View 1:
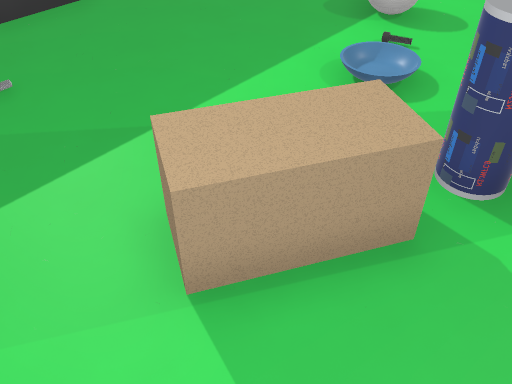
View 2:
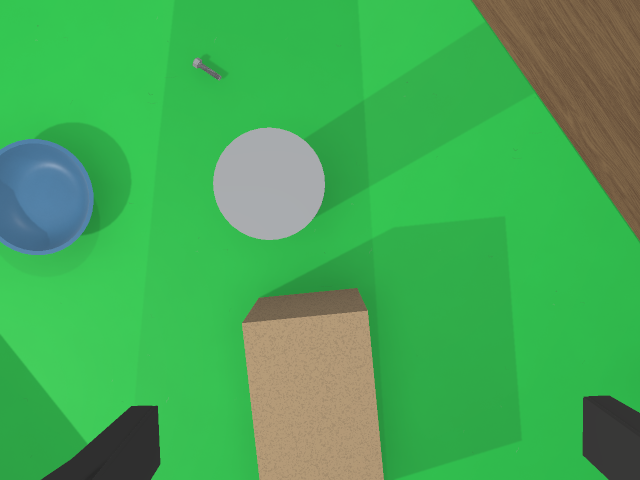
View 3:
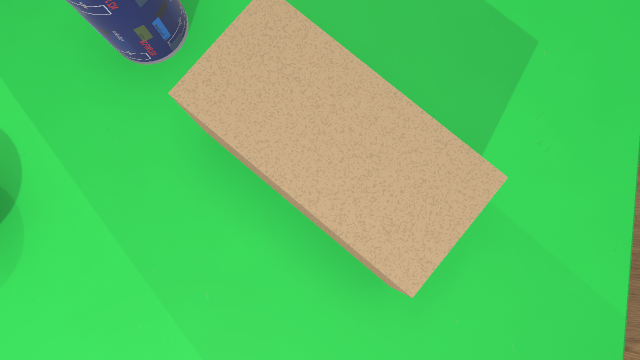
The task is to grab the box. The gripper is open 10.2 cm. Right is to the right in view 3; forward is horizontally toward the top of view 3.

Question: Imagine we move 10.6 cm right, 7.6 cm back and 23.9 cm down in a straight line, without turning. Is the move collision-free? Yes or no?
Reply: No
